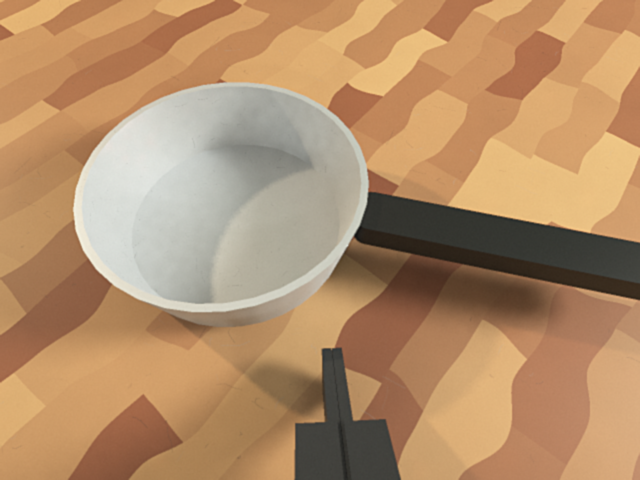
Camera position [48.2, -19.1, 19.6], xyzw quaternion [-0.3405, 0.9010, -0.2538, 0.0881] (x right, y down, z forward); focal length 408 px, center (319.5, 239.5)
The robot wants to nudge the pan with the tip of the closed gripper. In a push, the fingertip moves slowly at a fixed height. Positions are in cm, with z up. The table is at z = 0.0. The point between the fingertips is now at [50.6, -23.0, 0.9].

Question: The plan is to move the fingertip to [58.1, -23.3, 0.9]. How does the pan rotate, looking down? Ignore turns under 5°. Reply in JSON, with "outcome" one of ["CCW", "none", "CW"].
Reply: {"outcome": "CW"}

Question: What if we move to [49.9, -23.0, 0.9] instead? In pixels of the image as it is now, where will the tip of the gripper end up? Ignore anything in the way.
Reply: [342, 377]
